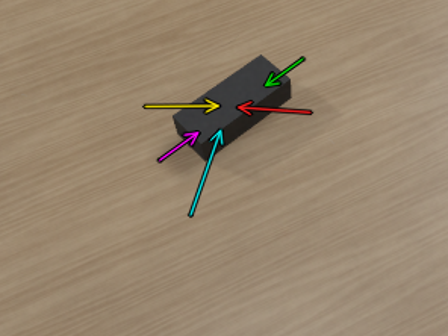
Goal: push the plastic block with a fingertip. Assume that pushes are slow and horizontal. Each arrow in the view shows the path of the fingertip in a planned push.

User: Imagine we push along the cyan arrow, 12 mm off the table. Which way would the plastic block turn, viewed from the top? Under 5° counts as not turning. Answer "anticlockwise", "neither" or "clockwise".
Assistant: clockwise
